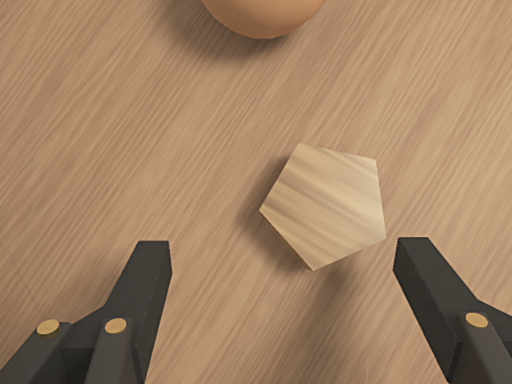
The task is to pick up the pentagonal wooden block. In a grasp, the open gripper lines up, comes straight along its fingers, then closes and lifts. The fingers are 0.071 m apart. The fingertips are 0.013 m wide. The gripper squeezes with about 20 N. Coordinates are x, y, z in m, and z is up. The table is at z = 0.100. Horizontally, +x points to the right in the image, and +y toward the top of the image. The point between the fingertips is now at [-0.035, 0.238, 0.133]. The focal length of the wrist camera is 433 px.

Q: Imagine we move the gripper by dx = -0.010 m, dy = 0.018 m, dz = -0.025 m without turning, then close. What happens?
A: A finger hits the pentagonal wooden block on the way in.
